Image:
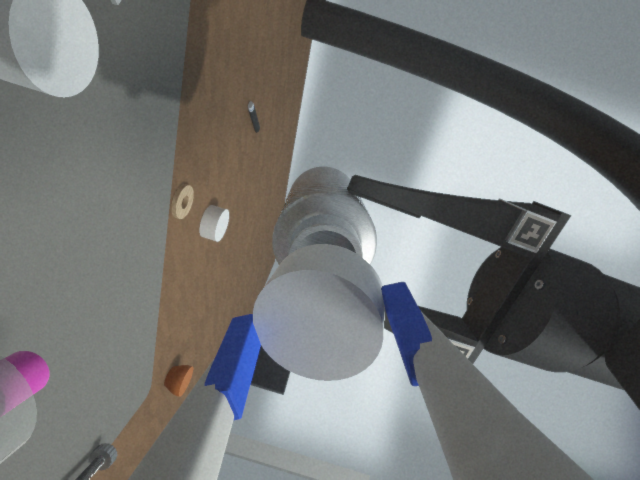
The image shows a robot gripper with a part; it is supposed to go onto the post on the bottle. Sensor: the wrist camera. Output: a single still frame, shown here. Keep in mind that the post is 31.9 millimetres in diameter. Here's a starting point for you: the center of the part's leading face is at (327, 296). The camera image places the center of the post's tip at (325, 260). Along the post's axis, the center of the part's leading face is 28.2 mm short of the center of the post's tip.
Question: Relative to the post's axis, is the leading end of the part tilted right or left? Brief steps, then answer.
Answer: Leading end at (327, 296)
10 mm back along its center line: (321, 313)
If it were straight, that would be at (327, 312)
The difference has a component of 6.4 px left
At about 3.25 px/mm, that's 6.4 / 3.25 = 2.0 mm
Its back end leans asin(2.0 / 10) = 12° that way, so its leading end points right
=> right
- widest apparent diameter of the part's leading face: 114 px
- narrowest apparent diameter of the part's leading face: 95 px
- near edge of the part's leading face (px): (324, 243)
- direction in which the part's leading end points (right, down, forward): [0.19, -0.39, 0.90]
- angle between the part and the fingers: 11 deg
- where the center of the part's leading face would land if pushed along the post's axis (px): (325, 261)
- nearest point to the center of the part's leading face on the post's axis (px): (326, 294)
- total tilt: 11 deg
